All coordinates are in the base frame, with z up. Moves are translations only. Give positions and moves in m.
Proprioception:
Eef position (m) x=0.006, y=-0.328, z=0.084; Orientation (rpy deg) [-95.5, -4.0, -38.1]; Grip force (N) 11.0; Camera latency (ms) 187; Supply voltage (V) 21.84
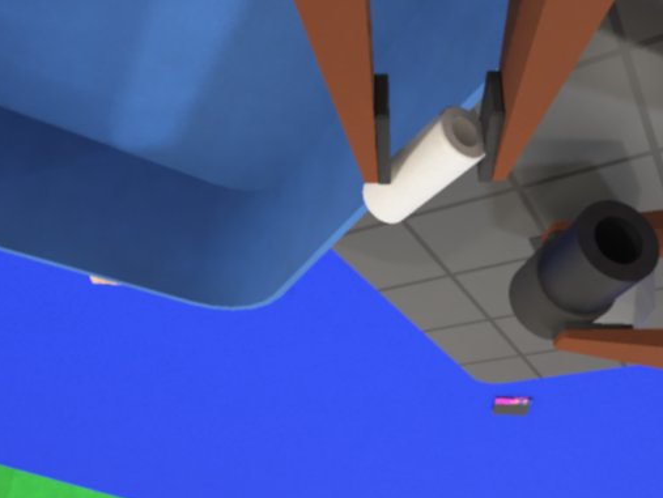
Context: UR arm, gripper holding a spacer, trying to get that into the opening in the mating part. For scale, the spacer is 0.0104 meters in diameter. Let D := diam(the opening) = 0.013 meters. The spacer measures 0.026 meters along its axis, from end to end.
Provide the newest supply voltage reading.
21.84 V
